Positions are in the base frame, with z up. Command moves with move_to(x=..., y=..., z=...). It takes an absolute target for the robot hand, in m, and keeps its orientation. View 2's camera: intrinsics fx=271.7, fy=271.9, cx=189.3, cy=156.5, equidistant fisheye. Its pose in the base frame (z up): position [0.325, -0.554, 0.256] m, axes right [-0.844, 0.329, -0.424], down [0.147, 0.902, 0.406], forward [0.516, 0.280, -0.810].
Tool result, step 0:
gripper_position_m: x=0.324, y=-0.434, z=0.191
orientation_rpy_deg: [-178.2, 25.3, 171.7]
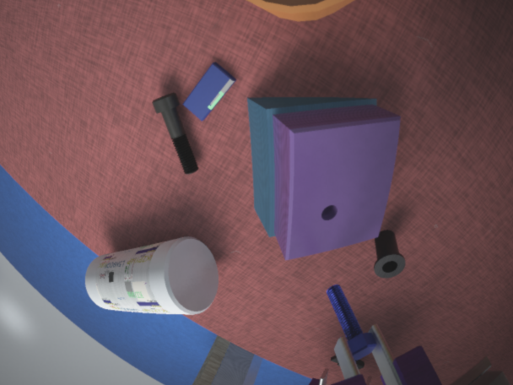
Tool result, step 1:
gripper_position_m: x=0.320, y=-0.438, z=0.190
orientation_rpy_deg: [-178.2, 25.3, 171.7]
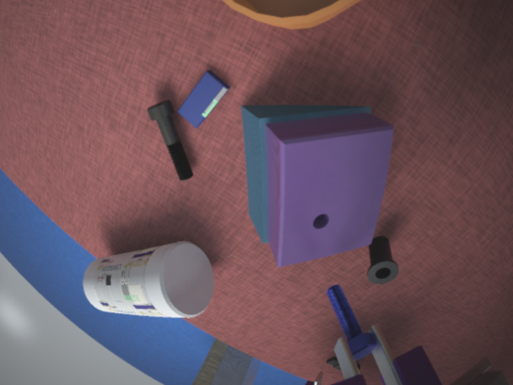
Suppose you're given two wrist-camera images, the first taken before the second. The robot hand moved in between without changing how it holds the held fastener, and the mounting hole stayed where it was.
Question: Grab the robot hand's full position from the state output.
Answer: x=0.320, y=-0.438, z=0.190

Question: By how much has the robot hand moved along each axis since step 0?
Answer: x=-0.004, y=-0.004, z=-0.001

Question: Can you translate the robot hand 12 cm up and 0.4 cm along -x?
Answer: move_to(x=0.316, y=-0.438, z=0.310)
